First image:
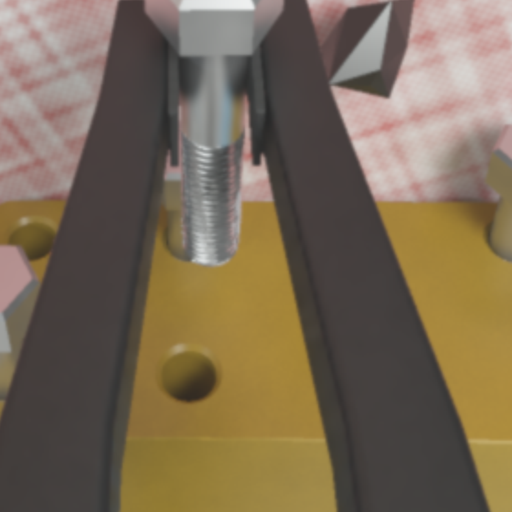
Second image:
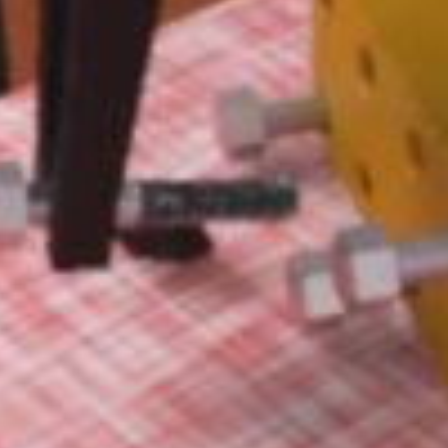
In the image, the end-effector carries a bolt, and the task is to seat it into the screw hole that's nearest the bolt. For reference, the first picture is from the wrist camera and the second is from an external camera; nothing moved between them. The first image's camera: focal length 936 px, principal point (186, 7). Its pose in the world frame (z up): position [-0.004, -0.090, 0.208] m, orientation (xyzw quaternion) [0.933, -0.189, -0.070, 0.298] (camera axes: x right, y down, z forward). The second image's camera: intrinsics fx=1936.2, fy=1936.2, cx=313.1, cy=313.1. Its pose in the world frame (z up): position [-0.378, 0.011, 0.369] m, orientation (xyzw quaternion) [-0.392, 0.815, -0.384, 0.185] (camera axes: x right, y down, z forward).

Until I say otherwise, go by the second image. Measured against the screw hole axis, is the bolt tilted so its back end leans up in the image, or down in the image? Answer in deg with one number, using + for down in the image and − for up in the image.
-7.9
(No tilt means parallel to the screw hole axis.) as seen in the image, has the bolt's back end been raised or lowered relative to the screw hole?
it's been raised.
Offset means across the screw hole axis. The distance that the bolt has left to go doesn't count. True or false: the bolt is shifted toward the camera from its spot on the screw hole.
False
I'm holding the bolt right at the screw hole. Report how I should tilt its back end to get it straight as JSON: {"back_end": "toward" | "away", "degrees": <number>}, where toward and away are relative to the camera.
{"back_end": "away", "degrees": 5.5}
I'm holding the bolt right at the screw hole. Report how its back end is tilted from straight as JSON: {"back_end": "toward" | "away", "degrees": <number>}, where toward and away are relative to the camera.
{"back_end": "toward", "degrees": 5.5}
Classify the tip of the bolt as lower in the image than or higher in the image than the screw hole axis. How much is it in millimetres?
5.5 mm lower
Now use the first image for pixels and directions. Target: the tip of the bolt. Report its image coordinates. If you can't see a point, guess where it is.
(210, 242)
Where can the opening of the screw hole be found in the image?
(188, 372)
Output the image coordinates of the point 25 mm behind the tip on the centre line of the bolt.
(211, 174)
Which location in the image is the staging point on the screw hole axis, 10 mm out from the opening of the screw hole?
(188, 345)
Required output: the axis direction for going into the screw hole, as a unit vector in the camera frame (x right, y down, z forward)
[0.01, 0.81, 0.58]
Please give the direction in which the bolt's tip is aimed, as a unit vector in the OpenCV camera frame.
[0.01, 0.70, 0.71]
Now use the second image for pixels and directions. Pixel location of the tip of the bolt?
(293, 199)
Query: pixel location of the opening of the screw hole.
(414, 156)
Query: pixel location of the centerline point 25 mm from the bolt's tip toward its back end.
(198, 201)
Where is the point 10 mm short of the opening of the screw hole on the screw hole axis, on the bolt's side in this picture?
(377, 162)
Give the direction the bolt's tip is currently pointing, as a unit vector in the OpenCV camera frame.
[0.95, -0.04, 0.31]
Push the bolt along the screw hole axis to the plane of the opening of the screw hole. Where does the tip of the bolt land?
(407, 179)
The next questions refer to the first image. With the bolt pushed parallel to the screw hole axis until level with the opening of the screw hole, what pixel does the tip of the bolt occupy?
(210, 331)
